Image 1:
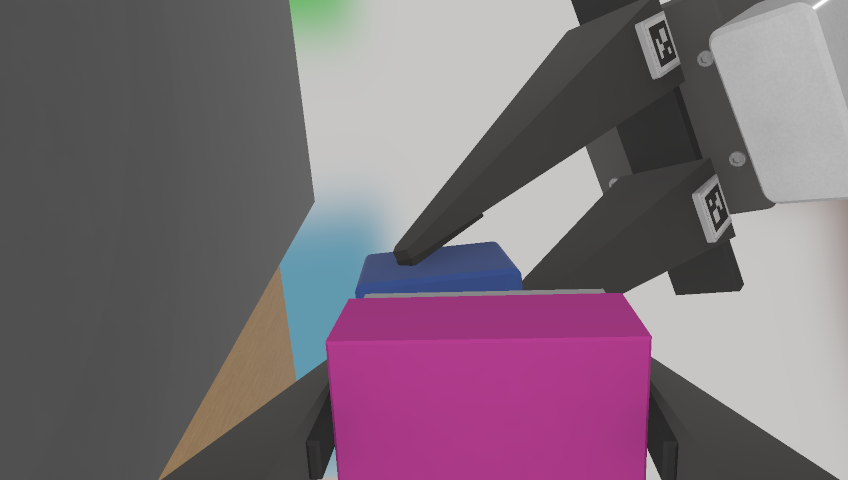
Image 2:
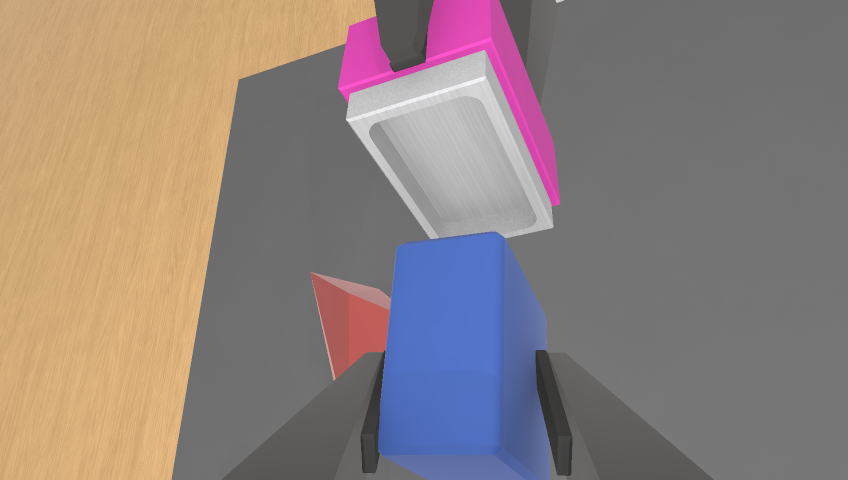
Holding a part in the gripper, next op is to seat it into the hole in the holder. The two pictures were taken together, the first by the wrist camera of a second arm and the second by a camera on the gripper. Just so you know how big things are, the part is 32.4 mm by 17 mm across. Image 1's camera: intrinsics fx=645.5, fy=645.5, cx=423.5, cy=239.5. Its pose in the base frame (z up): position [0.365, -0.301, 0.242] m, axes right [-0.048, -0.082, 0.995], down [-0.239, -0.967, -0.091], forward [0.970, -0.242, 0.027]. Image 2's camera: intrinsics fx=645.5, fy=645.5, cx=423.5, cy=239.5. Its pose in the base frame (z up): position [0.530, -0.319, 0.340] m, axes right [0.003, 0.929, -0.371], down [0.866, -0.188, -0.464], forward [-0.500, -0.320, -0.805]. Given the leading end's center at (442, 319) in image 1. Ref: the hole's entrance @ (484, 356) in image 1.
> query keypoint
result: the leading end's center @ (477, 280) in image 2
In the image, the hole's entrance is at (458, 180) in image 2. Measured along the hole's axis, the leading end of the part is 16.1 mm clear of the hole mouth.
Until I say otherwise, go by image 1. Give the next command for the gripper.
Swing the part's back end 6° right and 5° closer to the camera, pivoting on its leading end. Twist it 3° counterclockwise, as seen from its back end. Move the part 7.8 mm right. Then guide it straight in.
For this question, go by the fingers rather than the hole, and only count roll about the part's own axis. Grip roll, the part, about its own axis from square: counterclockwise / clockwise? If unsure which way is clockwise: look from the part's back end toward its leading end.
Counterclockwise
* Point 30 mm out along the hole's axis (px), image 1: (481, 296)
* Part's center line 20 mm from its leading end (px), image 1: (437, 293)
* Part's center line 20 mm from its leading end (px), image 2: (473, 399)
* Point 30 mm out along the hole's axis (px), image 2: (457, 333)
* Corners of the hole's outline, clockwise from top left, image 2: (362, 126), (477, 91), (540, 225), (445, 246)
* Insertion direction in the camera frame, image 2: [0.04, -0.80, 0.59]
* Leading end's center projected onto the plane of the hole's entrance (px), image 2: (476, 206)
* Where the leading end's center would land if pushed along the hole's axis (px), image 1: (437, 354)
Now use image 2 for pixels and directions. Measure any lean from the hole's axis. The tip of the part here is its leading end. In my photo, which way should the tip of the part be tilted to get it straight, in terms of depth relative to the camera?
Away from the camera
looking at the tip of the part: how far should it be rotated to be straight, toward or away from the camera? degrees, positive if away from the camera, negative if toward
+7°
